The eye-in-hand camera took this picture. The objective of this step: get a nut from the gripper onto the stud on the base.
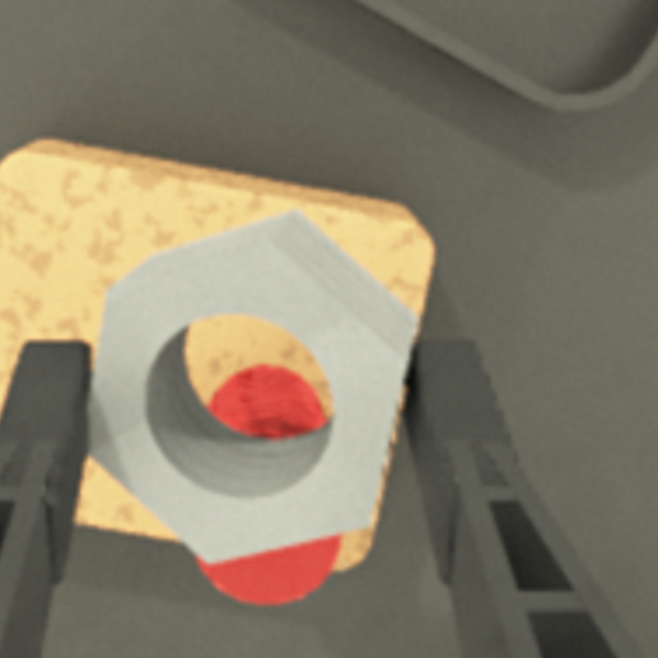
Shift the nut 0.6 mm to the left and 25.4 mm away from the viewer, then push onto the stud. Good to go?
Not yet. Swing the nut's rear end 11.6° to the right, pivoting on its leading end. Then make that move, and slide it straight on.
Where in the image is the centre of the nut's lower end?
(268, 357)
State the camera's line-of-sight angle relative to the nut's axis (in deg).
21.2
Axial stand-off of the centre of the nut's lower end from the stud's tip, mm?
6.4 mm
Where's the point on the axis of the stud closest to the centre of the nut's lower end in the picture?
(267, 558)
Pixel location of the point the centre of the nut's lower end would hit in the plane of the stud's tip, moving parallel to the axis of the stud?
(268, 343)
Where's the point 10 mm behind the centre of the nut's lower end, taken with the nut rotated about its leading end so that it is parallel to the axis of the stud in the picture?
(269, 383)
